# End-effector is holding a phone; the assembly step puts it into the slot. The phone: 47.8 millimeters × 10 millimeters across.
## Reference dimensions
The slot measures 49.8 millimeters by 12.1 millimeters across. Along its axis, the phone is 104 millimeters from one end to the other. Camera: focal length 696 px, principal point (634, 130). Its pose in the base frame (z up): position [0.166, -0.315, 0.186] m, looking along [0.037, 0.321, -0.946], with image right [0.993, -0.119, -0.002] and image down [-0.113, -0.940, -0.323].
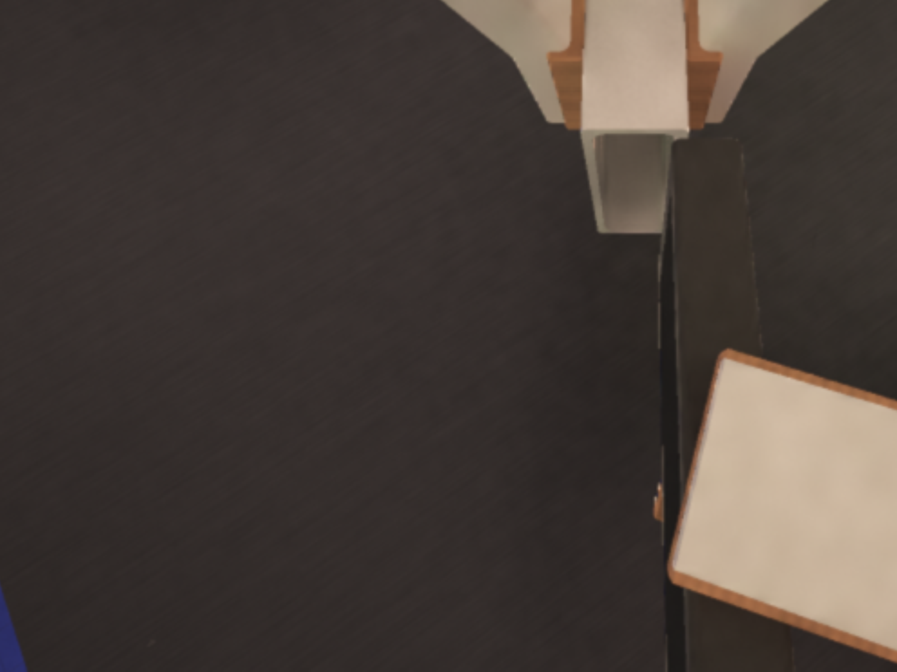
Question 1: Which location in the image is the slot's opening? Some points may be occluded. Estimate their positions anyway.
(634, 191)
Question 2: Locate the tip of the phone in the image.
(693, 215)
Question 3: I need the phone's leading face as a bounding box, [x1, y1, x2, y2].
[657, 137, 743, 270]
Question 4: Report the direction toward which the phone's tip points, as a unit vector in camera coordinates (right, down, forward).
[0.00, -0.83, 0.56]
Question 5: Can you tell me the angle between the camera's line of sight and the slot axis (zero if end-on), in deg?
71
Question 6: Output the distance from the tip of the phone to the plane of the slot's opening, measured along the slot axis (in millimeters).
4.4
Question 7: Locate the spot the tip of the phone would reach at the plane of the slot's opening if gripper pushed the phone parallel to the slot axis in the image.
(692, 191)
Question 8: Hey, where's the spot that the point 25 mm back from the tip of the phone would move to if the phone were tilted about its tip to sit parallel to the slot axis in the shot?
(698, 370)
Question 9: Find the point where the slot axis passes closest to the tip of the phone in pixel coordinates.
(634, 215)
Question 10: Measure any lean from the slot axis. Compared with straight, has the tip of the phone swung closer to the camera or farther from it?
farther
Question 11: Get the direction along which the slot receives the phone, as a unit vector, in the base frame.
[0.12, 0.99, -0.09]
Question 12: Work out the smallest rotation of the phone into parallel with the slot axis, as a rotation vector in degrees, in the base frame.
[10, -1, 0]
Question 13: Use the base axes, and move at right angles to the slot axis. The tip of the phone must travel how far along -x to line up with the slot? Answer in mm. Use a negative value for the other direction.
9.9
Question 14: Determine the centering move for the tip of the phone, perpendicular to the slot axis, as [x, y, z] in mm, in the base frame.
[-9.9, 1.2, -0.2]
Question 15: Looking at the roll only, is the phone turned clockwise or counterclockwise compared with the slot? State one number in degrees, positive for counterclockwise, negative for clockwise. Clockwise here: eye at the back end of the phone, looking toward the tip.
-1
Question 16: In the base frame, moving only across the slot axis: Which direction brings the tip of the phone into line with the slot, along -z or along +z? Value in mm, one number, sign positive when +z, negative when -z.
-0.2
